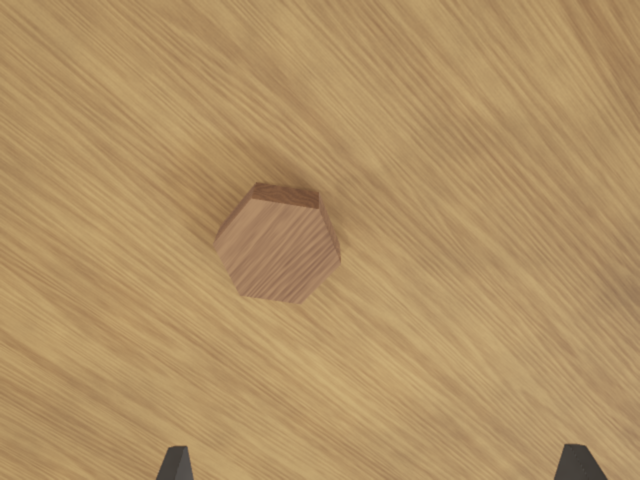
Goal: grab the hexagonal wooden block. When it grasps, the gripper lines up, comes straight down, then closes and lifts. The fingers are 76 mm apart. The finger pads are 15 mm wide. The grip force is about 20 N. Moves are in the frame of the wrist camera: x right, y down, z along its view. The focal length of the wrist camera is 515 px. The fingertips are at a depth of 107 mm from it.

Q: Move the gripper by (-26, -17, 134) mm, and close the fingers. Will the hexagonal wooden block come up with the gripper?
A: No
